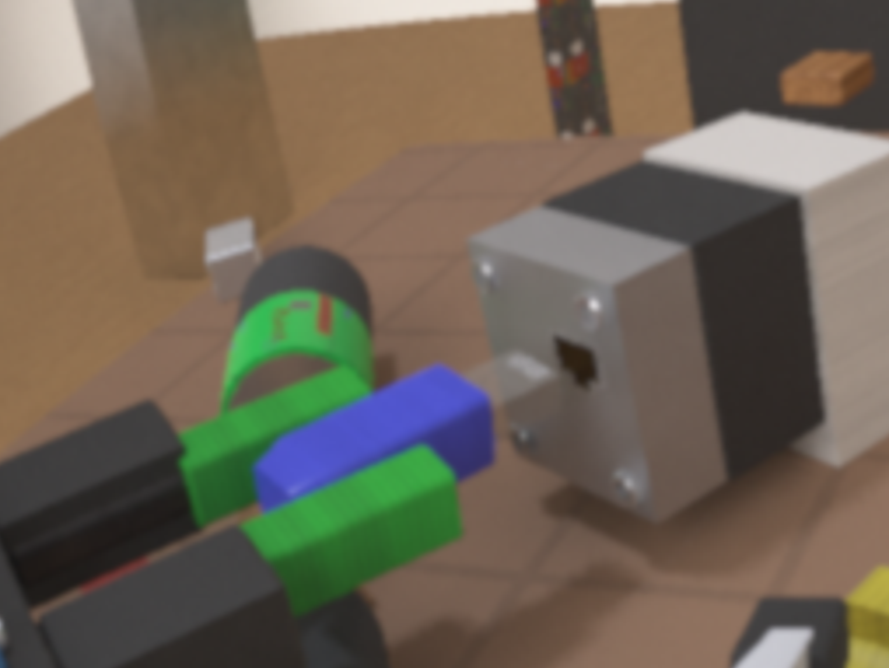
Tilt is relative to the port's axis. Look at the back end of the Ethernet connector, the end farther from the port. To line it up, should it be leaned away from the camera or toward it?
Away
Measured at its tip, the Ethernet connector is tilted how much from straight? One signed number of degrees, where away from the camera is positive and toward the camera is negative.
+4.2°
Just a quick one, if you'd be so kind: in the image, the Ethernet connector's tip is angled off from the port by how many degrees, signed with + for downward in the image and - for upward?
+2.0°
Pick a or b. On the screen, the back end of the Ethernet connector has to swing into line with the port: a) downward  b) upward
a
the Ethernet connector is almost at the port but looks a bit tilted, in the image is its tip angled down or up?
its tip is angled down.
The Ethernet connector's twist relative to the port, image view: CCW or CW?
CW
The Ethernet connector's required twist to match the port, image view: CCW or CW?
CCW
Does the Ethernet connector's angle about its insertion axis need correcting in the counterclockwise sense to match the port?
Yes.
